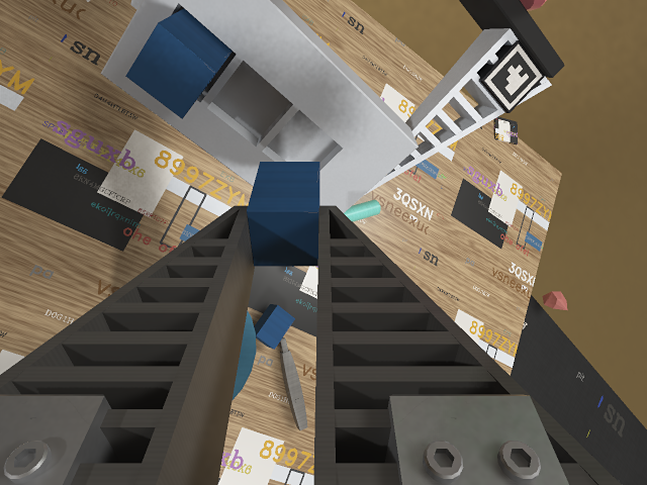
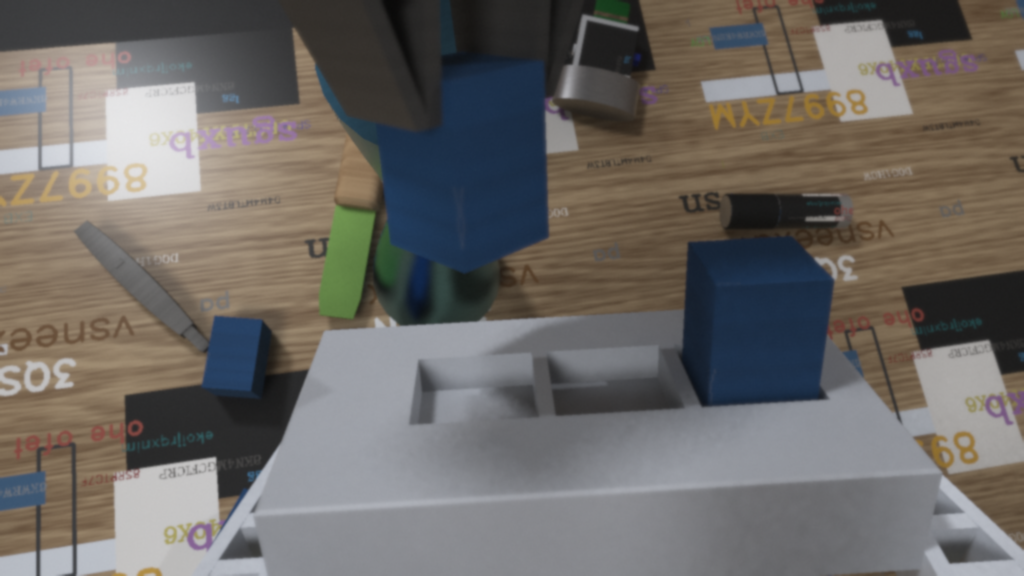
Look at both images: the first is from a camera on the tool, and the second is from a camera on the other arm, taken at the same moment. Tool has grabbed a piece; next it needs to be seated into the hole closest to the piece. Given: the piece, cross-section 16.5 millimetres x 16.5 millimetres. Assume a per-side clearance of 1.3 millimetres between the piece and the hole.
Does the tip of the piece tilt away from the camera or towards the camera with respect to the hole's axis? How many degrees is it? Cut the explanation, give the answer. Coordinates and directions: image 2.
0 deg
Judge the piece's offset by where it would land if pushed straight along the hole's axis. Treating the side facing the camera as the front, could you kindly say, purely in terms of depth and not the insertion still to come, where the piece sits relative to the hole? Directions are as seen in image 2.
Behind it
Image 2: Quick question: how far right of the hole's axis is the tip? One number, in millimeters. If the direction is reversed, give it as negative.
+1.0
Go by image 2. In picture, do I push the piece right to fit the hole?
No
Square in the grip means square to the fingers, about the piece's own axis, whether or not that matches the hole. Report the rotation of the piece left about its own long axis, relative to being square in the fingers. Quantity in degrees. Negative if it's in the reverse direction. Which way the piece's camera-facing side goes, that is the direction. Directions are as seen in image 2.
0
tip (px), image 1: [291, 187]
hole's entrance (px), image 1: [302, 149]
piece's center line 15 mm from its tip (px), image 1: [287, 216]
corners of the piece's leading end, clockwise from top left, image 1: [260, 161], [319, 161], [320, 212], [265, 212]
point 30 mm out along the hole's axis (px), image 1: [297, 195]
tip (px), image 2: [469, 241]
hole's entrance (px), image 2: [474, 386]
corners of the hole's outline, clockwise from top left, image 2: [418, 359], [531, 352], [539, 417], [408, 425]
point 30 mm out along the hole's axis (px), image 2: [460, 204]
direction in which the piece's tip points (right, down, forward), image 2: [0.05, 0.90, 0.43]
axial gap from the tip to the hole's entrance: 23.4 mm
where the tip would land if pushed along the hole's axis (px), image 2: [480, 377]
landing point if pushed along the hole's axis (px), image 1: [295, 153]
